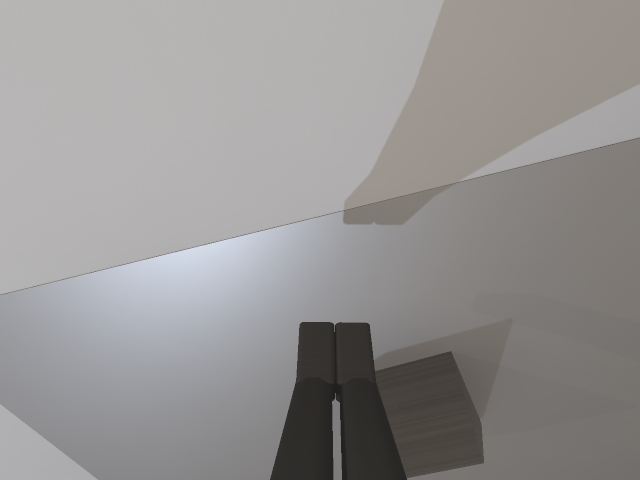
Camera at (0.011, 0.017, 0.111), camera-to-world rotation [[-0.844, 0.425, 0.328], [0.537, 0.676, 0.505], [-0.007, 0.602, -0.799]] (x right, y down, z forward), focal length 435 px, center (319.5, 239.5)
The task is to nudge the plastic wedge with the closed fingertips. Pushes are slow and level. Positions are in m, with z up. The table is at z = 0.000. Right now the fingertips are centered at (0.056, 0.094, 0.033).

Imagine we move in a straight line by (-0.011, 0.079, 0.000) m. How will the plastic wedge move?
It slides, and turns clockwise by about 30° (seen from above).
